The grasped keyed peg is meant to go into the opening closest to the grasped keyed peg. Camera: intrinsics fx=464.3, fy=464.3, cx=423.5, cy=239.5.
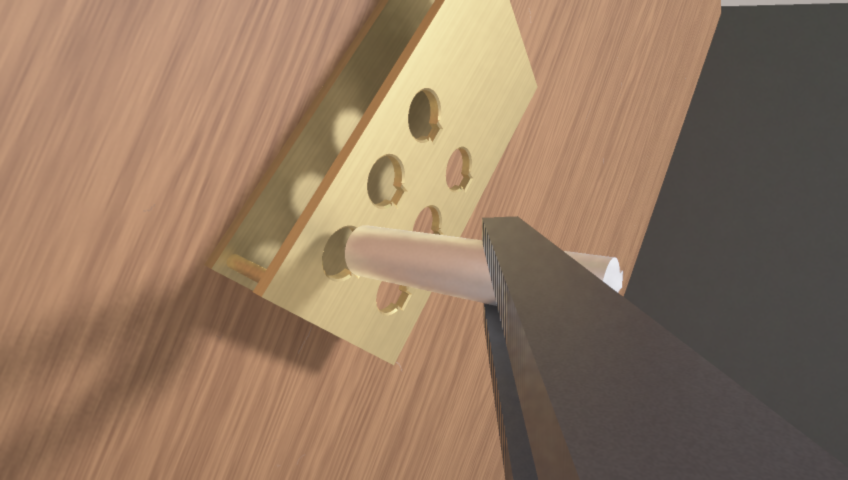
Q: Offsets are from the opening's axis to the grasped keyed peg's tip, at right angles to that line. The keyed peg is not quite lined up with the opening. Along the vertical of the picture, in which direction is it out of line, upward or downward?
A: Upward
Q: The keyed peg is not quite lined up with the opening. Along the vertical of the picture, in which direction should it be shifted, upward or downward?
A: Downward
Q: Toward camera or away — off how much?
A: 6 mm toward the camera.
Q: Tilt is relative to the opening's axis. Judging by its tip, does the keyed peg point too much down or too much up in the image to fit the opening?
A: down
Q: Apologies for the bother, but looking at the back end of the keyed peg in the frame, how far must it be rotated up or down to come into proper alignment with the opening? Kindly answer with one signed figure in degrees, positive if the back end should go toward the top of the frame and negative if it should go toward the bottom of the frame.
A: -8°
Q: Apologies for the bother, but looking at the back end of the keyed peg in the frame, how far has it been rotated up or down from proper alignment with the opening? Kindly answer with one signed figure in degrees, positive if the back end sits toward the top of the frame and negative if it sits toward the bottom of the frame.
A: +8°
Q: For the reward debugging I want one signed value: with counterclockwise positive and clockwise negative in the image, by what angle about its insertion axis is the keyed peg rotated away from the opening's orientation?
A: 42°
